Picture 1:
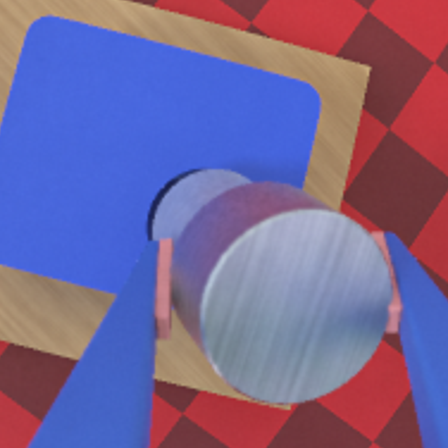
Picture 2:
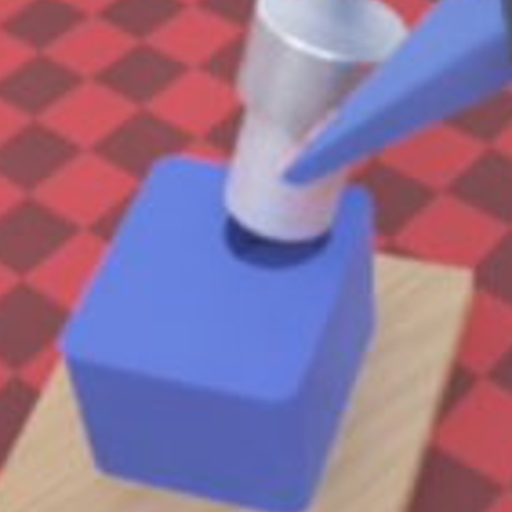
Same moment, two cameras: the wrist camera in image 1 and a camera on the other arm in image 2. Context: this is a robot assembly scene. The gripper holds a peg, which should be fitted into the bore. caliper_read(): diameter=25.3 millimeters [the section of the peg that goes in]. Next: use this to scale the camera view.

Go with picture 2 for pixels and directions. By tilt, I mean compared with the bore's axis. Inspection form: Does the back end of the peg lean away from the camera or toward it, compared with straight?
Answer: The back end leans 7° away from the camera.
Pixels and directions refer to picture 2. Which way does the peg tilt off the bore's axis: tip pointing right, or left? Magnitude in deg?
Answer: Left, 18°
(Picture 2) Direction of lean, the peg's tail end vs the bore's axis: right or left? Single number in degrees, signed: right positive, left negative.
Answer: +18
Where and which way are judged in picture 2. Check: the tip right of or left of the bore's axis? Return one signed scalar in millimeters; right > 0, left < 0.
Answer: +0.1
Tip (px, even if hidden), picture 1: (209, 226)
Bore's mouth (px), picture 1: (206, 227)
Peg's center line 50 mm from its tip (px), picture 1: (297, 307)
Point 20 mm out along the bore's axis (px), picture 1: (218, 223)
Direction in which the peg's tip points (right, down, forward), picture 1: [-0.21, -0.23, 0.95]
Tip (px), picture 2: (276, 211)
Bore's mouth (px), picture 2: (278, 229)
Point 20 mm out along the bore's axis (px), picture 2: (271, 166)
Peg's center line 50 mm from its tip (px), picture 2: (332, 25)
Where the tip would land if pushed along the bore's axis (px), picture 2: (278, 229)
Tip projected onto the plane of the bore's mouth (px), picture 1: (206, 227)
